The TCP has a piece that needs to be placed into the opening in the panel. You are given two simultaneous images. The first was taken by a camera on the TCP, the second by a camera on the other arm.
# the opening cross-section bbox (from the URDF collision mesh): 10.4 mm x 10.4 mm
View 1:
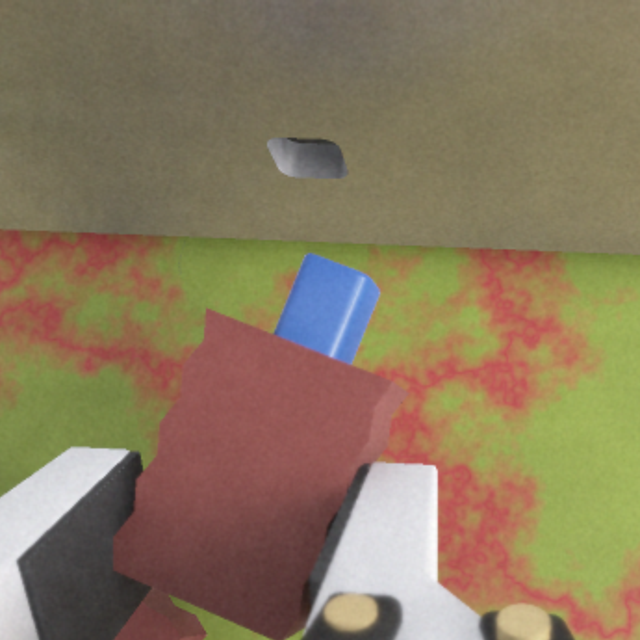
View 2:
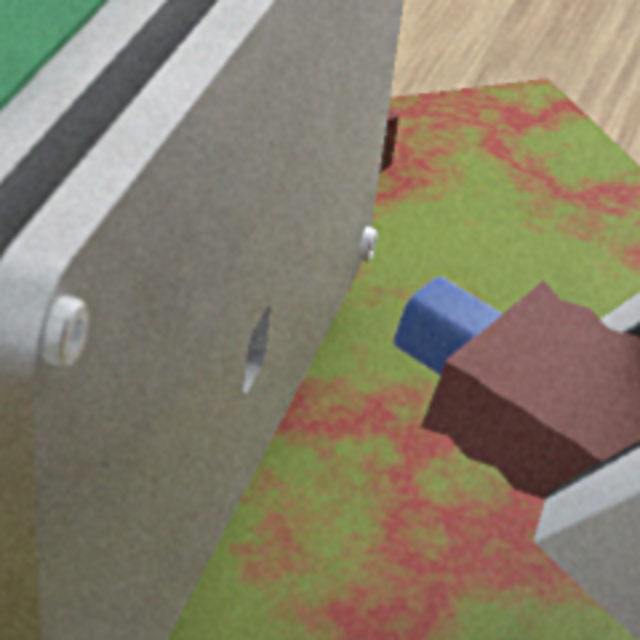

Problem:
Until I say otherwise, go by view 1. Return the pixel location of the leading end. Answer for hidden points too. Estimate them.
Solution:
(344, 272)
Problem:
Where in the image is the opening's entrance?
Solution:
(308, 159)
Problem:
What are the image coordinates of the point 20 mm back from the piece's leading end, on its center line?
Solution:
(287, 414)
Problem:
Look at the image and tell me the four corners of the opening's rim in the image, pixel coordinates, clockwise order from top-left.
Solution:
(262, 136), (337, 139), (350, 179), (282, 176)
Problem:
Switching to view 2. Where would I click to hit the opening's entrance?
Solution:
(257, 349)
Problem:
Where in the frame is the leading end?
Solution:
(415, 310)
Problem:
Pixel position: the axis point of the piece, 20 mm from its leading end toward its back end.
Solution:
(535, 386)
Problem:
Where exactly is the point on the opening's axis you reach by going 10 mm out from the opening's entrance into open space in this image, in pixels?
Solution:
(324, 366)
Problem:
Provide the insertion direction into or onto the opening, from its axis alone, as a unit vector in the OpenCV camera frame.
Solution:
[-0.94, -0.26, 0.23]
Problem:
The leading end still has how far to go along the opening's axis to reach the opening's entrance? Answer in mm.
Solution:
20.0 mm
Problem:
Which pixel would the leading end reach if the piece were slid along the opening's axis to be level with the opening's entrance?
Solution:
(279, 278)
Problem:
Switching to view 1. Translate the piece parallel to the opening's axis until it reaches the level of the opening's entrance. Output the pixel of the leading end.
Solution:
(357, 132)
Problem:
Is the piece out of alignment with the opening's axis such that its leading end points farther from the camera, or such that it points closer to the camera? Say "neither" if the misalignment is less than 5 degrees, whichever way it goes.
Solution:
Closer
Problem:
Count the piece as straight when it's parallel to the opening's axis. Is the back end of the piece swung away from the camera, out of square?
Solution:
Yes
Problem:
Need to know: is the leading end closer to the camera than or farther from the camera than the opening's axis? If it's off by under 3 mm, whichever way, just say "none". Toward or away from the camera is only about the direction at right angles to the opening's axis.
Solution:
Closer
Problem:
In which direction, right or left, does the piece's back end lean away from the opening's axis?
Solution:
Left
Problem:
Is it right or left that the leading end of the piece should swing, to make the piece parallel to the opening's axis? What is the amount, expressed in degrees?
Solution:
16.0 degrees left
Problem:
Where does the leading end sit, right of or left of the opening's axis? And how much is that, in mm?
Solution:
6.3 mm right
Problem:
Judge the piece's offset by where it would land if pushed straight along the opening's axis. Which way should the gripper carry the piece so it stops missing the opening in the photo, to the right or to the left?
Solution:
It should carry it to the left.
